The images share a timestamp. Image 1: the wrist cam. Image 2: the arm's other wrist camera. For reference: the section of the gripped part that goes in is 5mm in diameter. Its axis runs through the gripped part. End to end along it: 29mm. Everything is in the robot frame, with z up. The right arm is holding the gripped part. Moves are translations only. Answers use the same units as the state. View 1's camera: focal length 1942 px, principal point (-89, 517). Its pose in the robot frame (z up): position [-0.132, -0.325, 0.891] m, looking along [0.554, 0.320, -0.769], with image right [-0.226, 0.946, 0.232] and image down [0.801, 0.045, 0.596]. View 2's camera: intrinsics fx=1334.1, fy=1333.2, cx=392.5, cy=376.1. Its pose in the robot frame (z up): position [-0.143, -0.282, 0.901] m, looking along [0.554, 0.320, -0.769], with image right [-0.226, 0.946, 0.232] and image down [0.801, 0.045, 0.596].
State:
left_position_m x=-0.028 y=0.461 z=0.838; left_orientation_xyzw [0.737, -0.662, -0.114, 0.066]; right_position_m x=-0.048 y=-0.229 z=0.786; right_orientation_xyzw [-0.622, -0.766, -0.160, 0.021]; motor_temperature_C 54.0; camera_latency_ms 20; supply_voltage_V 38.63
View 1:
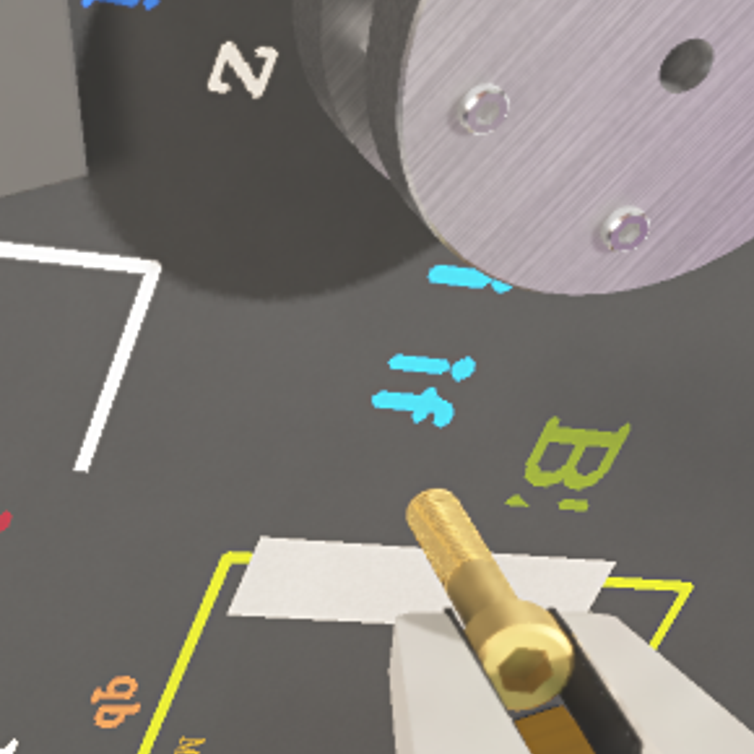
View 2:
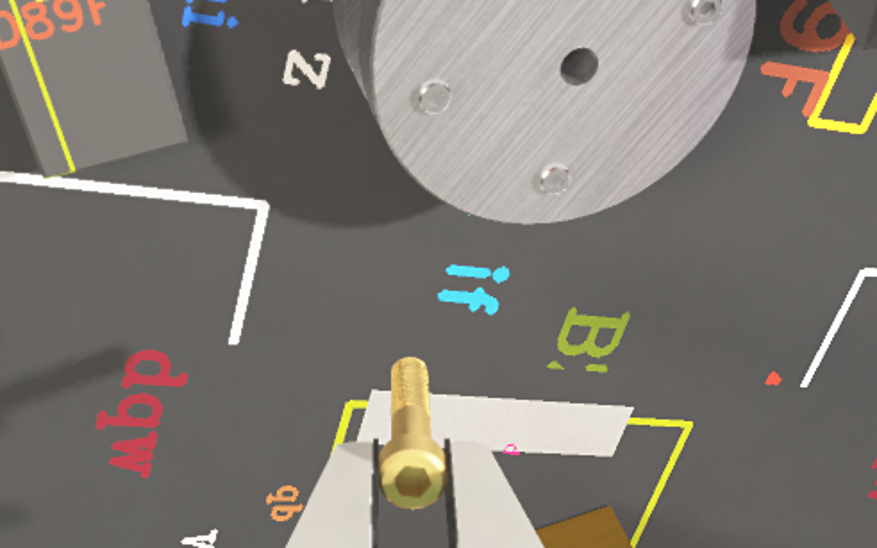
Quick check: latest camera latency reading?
20 ms

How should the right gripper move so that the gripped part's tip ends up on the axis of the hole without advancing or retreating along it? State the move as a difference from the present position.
x=-0.038 y=0.018 z=0.000

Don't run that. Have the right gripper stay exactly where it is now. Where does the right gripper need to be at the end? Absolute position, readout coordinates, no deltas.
x=-0.048 y=-0.229 z=0.786
